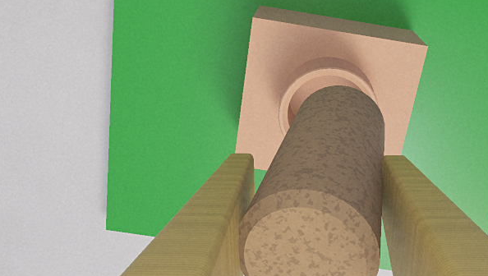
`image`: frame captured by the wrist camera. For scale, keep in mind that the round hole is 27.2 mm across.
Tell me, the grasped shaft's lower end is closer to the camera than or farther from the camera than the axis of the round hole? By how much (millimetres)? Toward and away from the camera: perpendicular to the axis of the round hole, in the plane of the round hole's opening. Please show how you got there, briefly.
Tip at (340, 125), round hole at (328, 116)
Gap along the axis ≈ 31.3 mm
Pushed straight in, it lands at (334, 90)
Its miss has a component of 25.6 px closer to the camera
Scale that way ≈ 2.92 px/mm
Offset = 25.6 / 2.92 = 8.8 mm
Answer: closer, 8.8 mm
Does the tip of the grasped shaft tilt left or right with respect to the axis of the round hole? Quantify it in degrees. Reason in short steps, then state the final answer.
Tip at (340, 125)
50 mm back along its center line: (313, 227)
If it were straight, that would be at (357, 231)
The difference has a component of 43.4 px left
At about 5.76 px/mm, that's 43.4 / 5.76 = 7.5 mm
Its back end leans asin(7.5 / 50) = 9° that way, so its tip points right
Answer: right, 9°
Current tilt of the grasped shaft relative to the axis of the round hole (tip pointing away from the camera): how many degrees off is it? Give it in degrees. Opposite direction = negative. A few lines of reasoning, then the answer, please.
Tip at (340, 125)
50 mm back along its center line: (313, 227)
If it were straight, that would be at (357, 231)
The difference has a component of 7.0 px closer to the camera
At about 4.96 px/mm, that's 7.0 / 4.96 = 1.4 mm
Its back end leans asin(1.4 / 50) = 2° that way, so its tip points farther from the camera
Answer: 2
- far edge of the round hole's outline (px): (334, 154)
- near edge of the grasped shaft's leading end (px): (335, 90)
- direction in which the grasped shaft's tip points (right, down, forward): [0.16, -0.34, 0.93]
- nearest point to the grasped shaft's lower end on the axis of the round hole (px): (333, 157)
